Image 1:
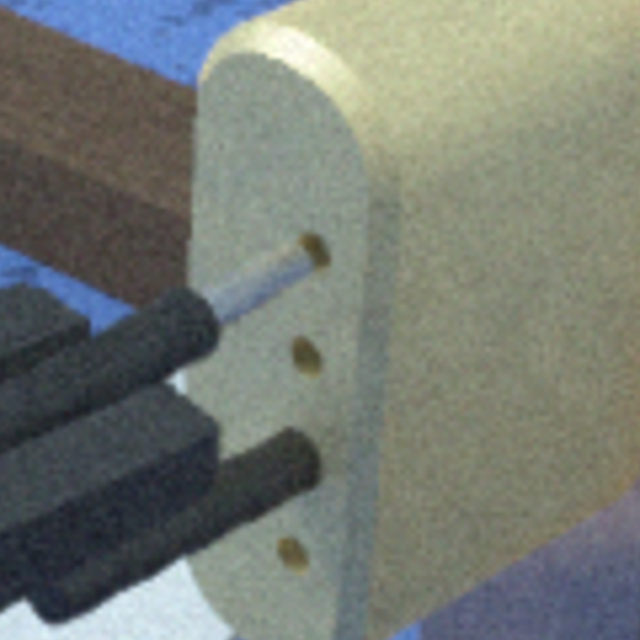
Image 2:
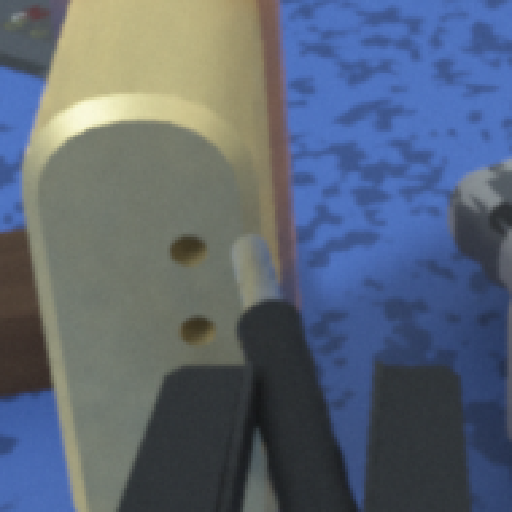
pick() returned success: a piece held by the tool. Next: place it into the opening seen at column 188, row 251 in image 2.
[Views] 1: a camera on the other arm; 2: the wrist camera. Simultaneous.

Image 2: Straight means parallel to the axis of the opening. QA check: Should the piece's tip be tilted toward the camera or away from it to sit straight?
The tip should be tilted 5° toward the camera.

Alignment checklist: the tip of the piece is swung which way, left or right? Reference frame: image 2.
left

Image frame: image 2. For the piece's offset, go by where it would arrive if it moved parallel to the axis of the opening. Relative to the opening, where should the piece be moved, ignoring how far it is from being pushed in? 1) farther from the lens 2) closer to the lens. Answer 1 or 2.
1

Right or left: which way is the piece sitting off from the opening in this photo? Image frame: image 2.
right

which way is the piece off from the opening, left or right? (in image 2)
right

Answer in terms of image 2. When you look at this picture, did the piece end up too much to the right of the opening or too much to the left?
right
